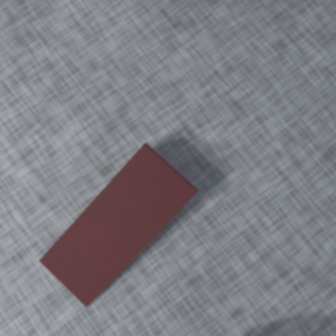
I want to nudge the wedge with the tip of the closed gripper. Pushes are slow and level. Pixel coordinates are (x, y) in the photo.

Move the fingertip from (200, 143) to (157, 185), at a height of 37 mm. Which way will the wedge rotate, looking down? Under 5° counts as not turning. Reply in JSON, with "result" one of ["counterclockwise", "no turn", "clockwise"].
{"result": "no turn"}
